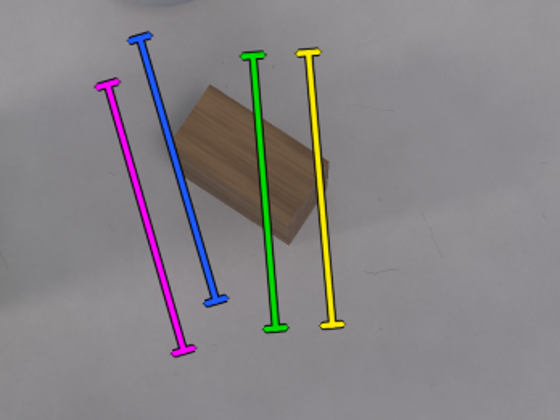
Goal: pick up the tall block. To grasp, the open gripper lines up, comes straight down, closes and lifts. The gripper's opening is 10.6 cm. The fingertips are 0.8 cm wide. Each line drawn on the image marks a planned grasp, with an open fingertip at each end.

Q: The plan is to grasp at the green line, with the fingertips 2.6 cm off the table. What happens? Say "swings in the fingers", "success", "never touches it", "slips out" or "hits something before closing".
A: success
